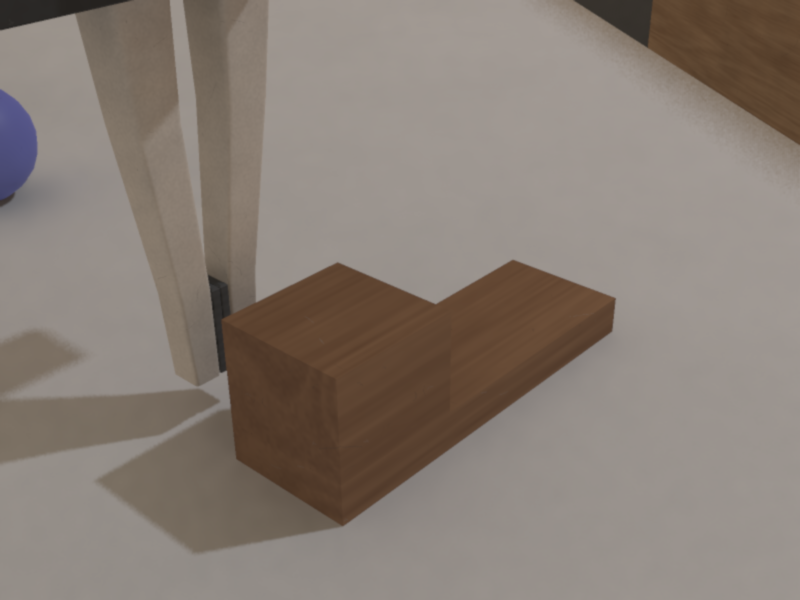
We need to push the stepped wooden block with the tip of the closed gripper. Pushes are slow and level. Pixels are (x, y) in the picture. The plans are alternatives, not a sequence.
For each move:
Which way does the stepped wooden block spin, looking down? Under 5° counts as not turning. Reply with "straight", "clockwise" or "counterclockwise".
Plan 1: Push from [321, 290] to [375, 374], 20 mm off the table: counterclockwise
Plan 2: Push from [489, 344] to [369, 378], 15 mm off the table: straight
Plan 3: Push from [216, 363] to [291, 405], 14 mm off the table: counterclockwise
